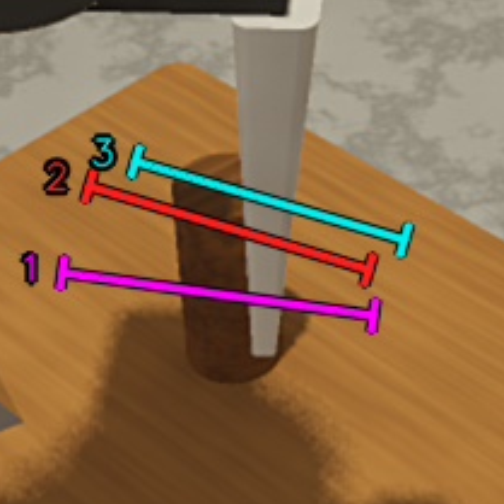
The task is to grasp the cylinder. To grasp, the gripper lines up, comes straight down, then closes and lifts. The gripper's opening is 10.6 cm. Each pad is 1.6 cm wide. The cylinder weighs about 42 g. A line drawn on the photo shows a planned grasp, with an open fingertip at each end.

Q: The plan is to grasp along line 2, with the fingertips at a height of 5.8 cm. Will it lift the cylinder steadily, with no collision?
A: Yes
